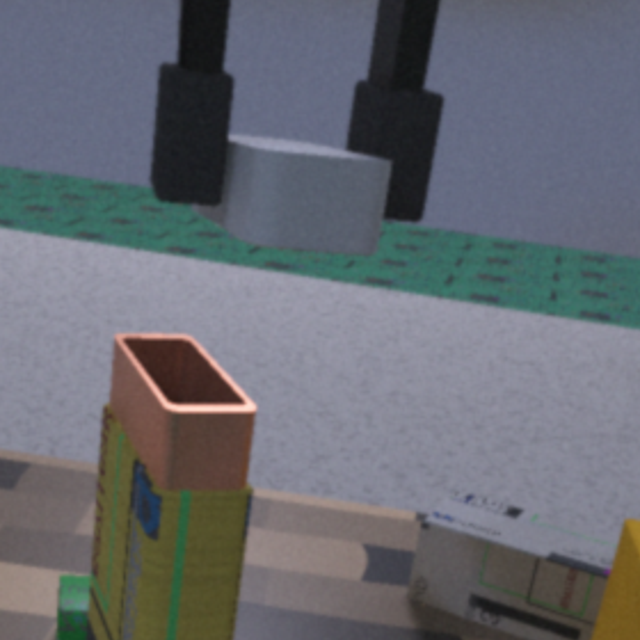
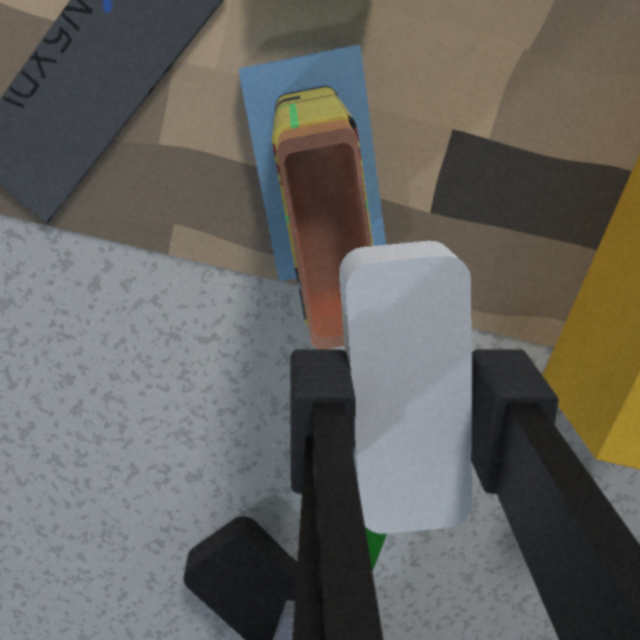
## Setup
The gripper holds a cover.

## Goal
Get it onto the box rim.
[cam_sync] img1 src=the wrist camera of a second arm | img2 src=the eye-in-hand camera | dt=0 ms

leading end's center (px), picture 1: (275, 230)
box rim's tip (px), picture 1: (180, 369)
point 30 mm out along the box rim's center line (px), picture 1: (198, 187)
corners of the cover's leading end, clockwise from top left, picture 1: (186, 207), (294, 217), (384, 257), (250, 246)
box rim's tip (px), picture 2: (332, 245)
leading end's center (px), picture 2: (400, 377)
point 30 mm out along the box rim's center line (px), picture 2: (343, 295)
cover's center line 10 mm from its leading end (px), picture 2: (410, 399)
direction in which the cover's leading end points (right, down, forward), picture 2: [-0.02, -0.37, 0.93]
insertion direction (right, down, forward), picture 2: [0.00, -0.43, 0.90]
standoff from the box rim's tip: 27 mm
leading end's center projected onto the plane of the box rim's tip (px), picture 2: (382, 321)
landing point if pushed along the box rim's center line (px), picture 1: (252, 403)

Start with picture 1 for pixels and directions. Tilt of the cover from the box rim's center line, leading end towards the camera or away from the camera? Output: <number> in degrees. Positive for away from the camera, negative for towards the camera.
-4

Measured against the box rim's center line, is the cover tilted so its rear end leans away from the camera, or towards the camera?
away

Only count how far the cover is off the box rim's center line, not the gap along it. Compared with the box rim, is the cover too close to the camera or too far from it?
Too close

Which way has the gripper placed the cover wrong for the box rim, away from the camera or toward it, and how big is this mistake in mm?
Toward the camera, 14 mm.

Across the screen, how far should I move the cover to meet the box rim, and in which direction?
12 mm to the left

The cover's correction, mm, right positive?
-12 mm

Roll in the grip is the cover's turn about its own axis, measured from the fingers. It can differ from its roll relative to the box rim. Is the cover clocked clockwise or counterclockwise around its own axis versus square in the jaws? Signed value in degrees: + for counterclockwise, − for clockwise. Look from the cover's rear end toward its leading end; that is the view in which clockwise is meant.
5

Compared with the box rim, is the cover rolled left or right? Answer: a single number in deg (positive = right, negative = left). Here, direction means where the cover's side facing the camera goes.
-5

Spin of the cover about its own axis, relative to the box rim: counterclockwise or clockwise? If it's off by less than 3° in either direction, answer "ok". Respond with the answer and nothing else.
clockwise
